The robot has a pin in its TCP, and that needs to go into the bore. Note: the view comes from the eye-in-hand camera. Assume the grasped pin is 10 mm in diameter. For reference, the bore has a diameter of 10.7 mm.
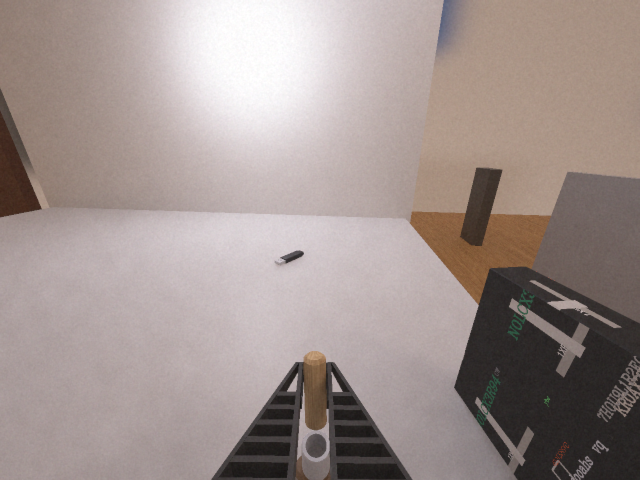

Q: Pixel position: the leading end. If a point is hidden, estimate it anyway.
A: (316, 423)
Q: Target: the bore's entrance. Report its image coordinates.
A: (316, 445)
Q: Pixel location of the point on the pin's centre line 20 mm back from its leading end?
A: (315, 383)
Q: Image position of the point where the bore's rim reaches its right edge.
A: (326, 445)
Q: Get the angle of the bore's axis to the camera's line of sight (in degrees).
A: 28.8
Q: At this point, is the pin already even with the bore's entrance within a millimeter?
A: No
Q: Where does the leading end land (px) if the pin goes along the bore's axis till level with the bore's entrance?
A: (315, 452)
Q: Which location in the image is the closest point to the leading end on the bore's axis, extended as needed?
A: (316, 416)
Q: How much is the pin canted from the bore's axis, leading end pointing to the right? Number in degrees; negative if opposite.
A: +1.3
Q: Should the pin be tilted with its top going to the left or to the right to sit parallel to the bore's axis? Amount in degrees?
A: 1.3 deg right
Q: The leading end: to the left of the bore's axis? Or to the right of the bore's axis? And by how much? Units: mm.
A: 0.1 mm left
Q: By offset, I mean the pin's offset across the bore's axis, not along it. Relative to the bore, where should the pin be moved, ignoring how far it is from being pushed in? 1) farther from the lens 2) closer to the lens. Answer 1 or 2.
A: 1
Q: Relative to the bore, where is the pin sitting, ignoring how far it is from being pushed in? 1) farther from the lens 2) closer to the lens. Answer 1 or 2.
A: 2
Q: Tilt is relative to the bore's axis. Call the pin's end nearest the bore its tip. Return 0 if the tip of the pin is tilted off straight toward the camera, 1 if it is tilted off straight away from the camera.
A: 0
